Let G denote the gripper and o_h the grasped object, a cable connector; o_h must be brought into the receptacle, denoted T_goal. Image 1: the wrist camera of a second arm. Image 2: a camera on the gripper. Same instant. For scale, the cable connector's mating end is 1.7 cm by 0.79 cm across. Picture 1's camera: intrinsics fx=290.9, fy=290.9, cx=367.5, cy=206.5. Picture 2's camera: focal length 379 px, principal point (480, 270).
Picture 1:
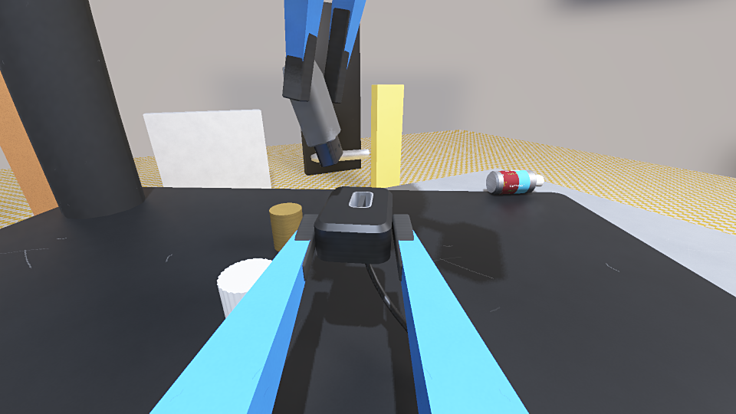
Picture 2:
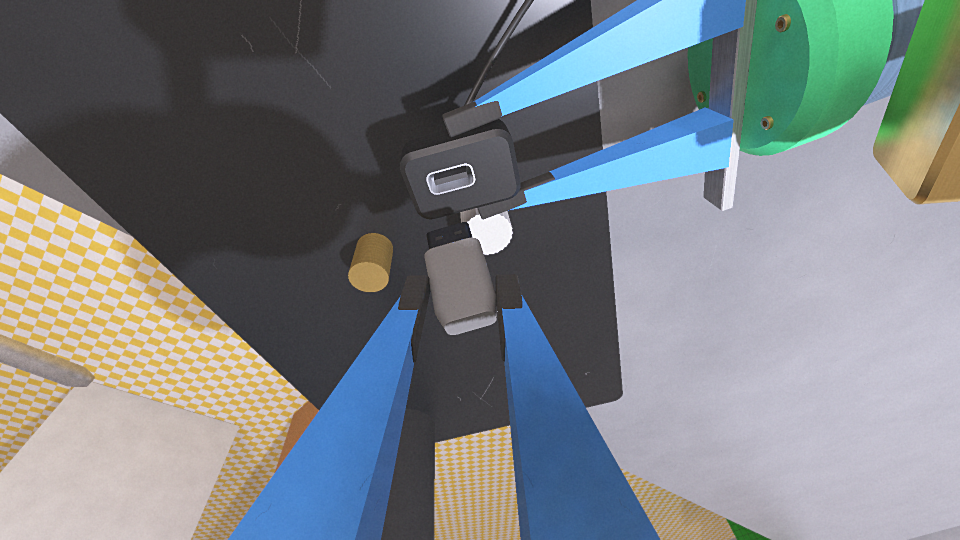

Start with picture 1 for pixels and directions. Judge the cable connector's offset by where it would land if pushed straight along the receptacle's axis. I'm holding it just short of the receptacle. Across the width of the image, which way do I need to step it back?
To the right.
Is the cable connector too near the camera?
No
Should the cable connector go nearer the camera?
Yes
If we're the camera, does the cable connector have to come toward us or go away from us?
toward us
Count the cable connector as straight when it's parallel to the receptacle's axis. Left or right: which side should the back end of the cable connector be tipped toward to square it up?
Right
